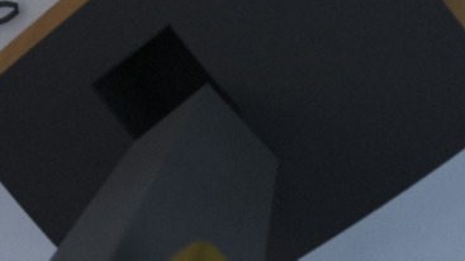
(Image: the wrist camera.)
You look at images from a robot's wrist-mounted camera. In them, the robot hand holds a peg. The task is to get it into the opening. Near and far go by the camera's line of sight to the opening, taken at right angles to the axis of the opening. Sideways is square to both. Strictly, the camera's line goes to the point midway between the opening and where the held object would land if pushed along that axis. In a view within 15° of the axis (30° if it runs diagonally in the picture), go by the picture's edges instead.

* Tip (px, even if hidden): (204, 151)
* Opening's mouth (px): (163, 99)
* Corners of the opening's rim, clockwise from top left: (91, 85), (168, 25), (238, 111), (159, 166)
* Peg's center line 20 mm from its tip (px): (190, 184)
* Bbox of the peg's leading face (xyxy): [137, 86, 274, 211]
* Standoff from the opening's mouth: 0.8 mm
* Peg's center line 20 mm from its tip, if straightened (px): (187, 187)
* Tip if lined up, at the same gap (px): (162, 100)
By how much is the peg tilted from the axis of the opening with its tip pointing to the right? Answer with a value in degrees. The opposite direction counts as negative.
-1
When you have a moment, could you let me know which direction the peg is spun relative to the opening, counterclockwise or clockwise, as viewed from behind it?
Counterclockwise
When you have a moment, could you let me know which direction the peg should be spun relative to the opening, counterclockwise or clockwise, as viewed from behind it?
Clockwise
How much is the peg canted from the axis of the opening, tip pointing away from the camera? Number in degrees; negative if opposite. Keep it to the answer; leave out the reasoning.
3
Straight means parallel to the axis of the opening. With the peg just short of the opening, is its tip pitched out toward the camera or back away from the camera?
Back away from the camera
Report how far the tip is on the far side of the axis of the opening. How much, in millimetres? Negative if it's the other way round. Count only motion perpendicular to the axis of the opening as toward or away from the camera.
5.7
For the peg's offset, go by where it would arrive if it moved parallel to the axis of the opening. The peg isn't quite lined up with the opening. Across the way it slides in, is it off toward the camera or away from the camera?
away
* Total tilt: 3°
